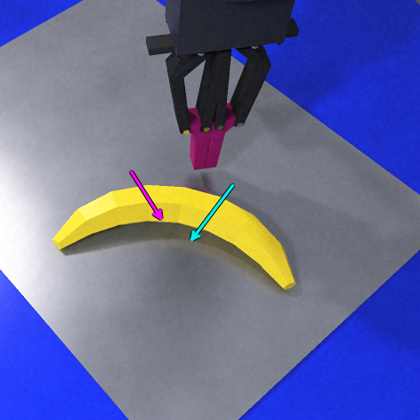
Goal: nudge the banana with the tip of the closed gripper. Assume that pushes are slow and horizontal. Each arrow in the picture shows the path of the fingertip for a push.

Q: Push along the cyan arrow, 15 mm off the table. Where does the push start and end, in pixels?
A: From [232, 185] to [192, 239]

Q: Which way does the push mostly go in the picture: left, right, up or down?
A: down

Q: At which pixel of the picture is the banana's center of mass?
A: [179, 218]

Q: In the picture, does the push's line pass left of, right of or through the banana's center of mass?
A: Right of it

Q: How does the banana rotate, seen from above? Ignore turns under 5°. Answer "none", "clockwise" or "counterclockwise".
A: clockwise
